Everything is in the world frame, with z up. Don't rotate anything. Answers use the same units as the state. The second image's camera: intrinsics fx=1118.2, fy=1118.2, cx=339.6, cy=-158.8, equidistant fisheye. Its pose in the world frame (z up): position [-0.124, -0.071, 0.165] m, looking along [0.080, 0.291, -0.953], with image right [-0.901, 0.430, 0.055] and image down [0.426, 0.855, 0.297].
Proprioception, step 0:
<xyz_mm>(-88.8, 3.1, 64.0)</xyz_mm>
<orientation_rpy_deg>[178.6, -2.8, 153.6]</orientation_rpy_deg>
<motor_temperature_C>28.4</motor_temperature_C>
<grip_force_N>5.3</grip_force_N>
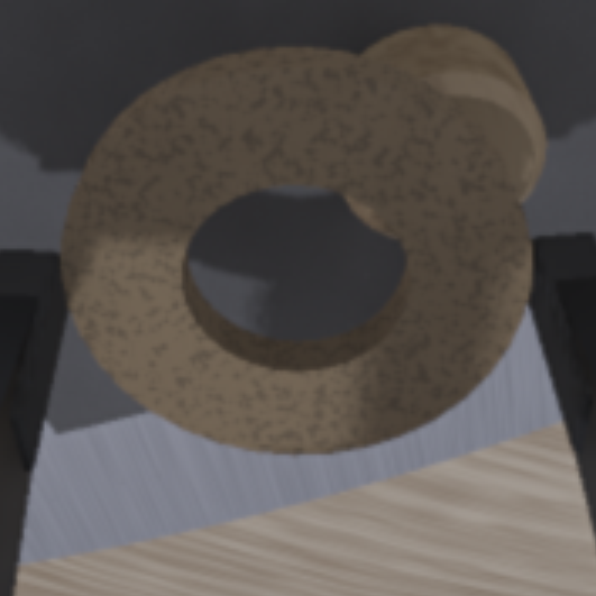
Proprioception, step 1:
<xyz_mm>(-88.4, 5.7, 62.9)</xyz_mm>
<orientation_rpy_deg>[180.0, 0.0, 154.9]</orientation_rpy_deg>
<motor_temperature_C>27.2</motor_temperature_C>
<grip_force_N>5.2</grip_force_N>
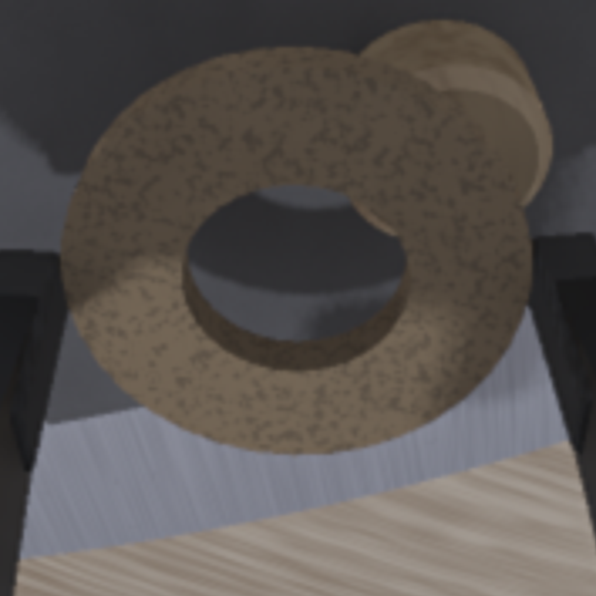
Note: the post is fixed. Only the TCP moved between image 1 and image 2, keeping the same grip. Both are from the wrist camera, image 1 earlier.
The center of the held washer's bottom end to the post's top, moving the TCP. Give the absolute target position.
(-108.9, 4.8, 59.7)

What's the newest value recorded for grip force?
5.2 N
